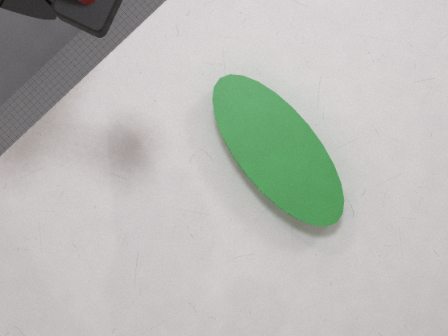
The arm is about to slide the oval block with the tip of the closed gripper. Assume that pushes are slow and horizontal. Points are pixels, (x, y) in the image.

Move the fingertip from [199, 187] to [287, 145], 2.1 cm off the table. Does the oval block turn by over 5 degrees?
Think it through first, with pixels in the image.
In the image, it goes mostly right.
The center of mass is at [276, 150].
The push's line passes through the center of mass.
Pushing right, through the center of mass, slides it with almost no turn.
Answer: No.
